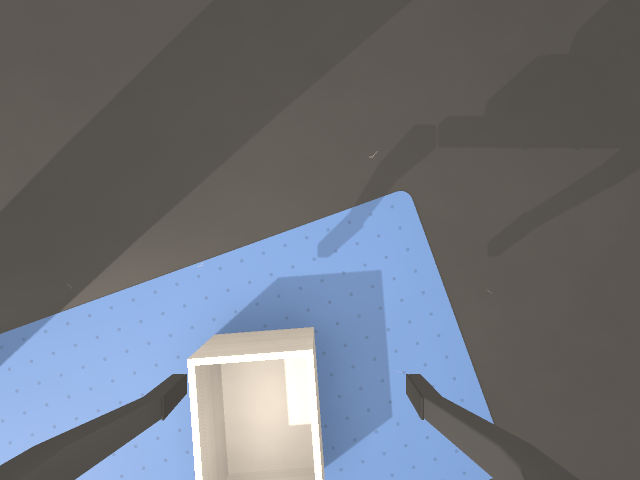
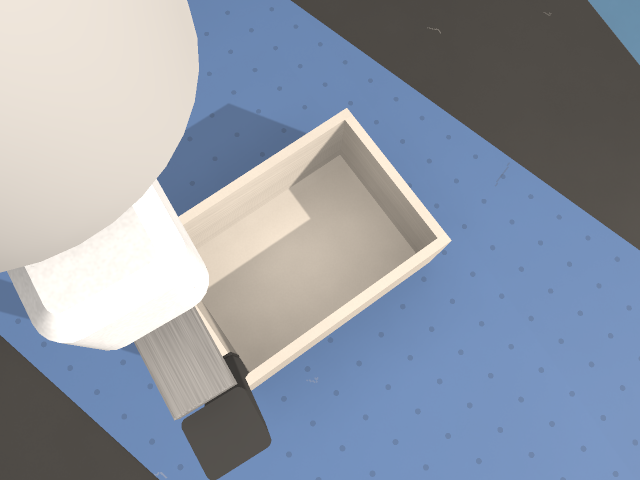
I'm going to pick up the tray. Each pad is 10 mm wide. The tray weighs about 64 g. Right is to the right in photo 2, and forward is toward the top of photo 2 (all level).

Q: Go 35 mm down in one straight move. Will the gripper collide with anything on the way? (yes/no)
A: yes
